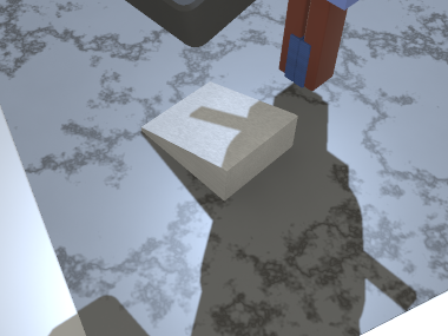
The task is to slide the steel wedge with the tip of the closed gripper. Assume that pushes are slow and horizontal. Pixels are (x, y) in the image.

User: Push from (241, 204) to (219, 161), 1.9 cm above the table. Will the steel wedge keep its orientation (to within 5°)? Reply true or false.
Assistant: false
